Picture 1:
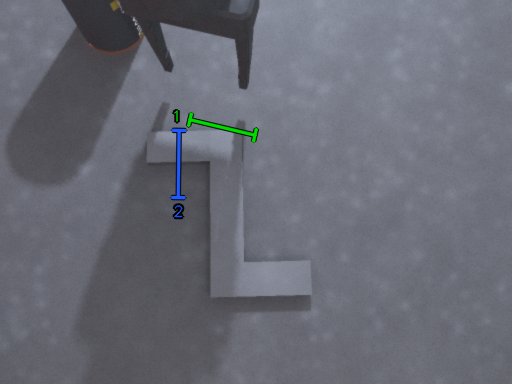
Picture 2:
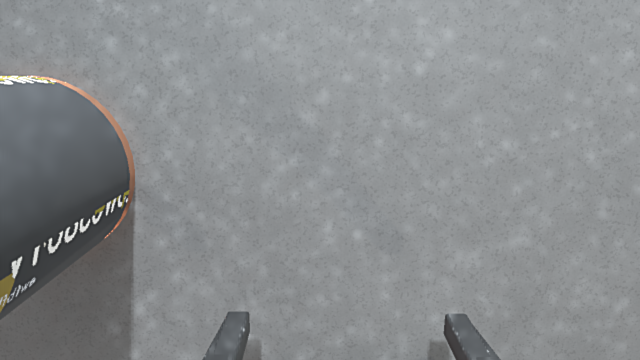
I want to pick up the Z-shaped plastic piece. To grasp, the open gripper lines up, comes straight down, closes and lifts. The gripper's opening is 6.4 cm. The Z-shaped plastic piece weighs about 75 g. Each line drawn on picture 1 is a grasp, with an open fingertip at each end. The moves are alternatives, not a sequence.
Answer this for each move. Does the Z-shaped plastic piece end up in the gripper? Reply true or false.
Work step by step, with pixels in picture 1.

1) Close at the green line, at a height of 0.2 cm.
Open fingertips: (189, 119) and (254, 135)
Way in: clear.
The fingers overlap it by 0.8 cm from their tips.
They only catch its edge, so the first finger pushes it aside.
Answer: false

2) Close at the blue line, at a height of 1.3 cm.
Open fingertips: (179, 130) and (178, 197)
Way in: clear.
Between the pads: nothing. They close 0.2 cm short of it.
Answer: false
